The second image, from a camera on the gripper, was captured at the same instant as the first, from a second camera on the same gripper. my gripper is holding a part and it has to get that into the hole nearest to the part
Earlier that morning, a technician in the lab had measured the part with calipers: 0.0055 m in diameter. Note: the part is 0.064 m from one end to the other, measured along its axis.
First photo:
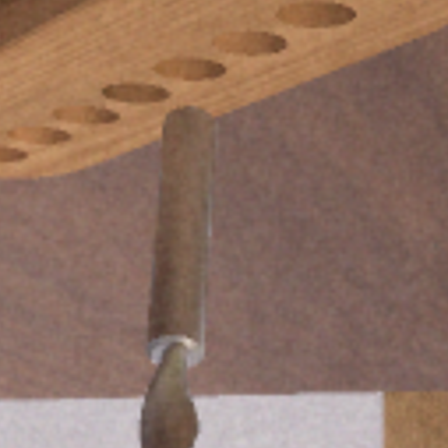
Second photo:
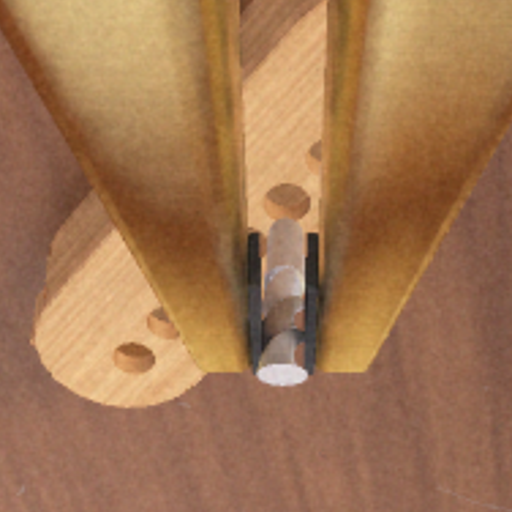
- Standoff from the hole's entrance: 4.6 mm
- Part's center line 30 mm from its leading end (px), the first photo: (173, 366)

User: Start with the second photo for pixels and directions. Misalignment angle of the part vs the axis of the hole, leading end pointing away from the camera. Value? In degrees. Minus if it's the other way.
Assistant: 25.1
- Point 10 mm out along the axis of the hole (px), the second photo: (286, 245)
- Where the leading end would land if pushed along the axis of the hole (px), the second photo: (285, 216)
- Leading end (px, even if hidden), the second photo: (285, 235)

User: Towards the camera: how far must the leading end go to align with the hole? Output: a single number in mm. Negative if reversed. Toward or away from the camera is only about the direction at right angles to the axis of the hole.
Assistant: 2.4
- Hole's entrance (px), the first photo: (190, 69)
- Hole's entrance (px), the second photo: (286, 203)
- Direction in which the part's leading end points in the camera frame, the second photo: [0.01, -0.40, 0.92]
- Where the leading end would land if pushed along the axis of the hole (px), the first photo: (191, 77)
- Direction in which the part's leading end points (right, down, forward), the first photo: [0.01, -0.86, 0.50]
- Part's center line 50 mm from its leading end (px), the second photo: (283, 334)
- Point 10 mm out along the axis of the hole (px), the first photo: (189, 166)
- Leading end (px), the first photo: (190, 120)
